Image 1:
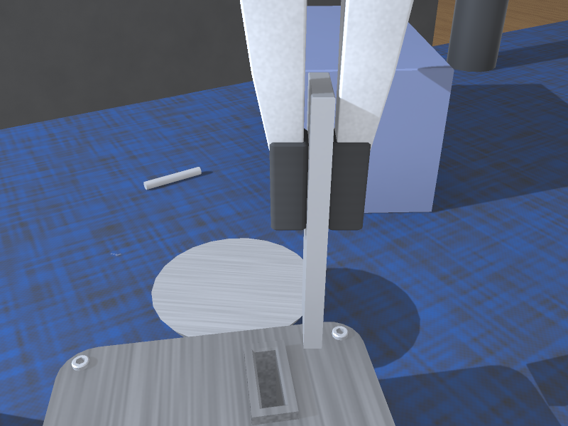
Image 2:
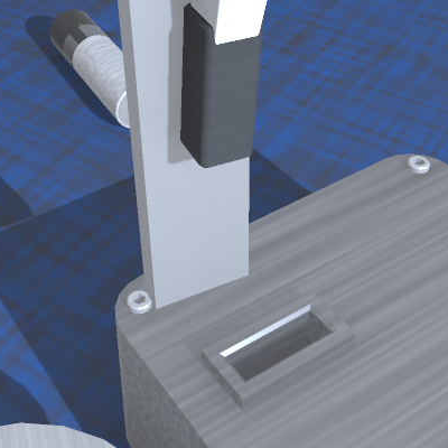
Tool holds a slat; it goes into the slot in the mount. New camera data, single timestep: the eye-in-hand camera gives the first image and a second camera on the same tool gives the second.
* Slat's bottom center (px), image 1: (311, 325)
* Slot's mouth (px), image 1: (269, 375)
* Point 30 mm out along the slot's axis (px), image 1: (265, 276)
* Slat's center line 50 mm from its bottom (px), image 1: (318, 136)
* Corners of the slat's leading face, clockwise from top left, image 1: (301, 304), (318, 304), (321, 349), (303, 349)
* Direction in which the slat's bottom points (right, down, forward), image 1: [-0.01, 0.86, 0.51]
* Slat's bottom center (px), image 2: (197, 283)
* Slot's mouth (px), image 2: (279, 341)
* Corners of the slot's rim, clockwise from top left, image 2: (224, 354), (310, 307), (332, 329), (245, 378)
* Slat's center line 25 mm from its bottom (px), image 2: (191, 159)
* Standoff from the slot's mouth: 7 mm
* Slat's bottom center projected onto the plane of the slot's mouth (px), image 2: (197, 314)
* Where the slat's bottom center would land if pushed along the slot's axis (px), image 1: (310, 346)
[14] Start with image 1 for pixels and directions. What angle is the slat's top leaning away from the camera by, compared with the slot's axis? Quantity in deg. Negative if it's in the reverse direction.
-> 1
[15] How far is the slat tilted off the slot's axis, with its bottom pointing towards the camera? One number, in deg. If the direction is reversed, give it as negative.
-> 1
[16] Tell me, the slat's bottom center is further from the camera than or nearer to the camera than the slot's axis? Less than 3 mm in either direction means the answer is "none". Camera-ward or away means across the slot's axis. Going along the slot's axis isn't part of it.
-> Further
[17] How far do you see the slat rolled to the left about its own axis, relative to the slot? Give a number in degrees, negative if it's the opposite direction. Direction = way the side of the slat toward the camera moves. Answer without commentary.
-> 9
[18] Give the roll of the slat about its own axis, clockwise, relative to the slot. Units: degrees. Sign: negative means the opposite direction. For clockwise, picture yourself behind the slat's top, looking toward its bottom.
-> 9
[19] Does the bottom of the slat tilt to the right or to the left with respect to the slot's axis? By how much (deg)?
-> Left, 1 deg
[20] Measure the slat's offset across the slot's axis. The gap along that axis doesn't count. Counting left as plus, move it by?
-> 10 mm
